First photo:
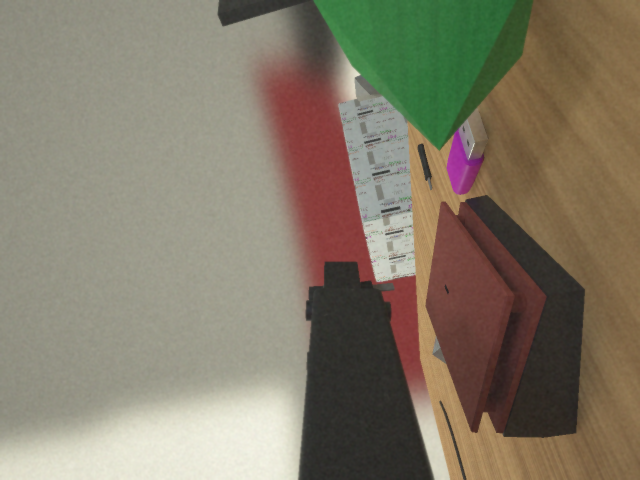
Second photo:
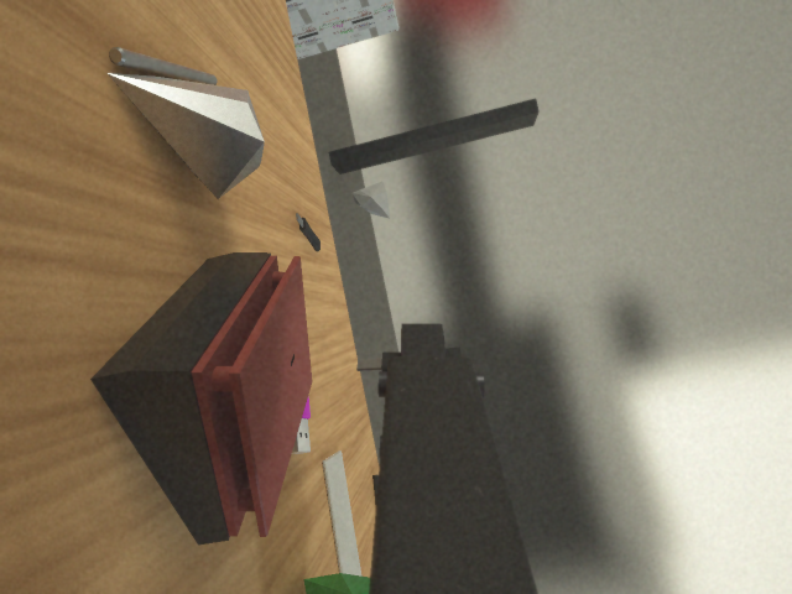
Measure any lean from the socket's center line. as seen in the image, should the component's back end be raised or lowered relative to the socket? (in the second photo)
it should be lowered.

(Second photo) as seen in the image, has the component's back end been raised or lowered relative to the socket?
it's been raised.

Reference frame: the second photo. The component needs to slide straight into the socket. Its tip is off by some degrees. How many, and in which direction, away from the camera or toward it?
5 degrees, away from the camera.

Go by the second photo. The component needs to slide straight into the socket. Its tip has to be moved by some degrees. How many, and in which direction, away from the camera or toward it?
5 degrees, toward the camera.

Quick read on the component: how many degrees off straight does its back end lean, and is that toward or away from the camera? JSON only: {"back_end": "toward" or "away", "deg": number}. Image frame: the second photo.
{"back_end": "toward", "deg": 5}

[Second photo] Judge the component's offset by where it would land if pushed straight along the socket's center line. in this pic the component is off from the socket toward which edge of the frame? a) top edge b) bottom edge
b

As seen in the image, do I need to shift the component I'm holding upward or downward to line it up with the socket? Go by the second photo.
upward
